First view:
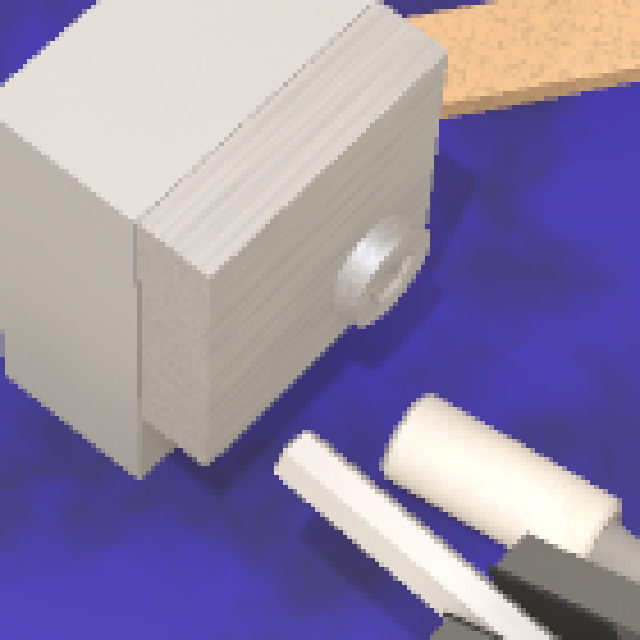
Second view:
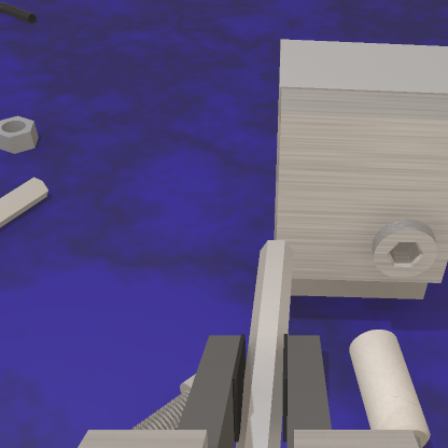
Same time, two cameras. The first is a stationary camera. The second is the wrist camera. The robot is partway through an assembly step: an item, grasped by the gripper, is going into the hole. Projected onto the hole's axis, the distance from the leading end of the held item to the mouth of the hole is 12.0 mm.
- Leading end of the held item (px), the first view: [292, 451]
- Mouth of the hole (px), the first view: [392, 278]
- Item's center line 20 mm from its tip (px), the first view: [390, 534]
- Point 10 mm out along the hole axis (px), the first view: [441, 314]
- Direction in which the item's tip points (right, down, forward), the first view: [-0.74, -0.61, 0.29]
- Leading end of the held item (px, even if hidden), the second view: [276, 250]
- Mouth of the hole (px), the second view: [405, 254]
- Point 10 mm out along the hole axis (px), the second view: [409, 277]
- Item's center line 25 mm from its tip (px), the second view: [270, 315]
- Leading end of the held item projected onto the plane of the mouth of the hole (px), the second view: [277, 222]
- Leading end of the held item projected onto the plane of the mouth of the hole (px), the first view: [232, 404]
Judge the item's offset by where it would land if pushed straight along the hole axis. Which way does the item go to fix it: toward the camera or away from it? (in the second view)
Away from the camera, 17.0 mm.
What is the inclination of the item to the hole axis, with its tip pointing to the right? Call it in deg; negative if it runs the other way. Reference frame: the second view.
3
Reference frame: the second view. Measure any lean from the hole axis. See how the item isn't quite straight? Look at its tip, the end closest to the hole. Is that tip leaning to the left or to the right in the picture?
Right
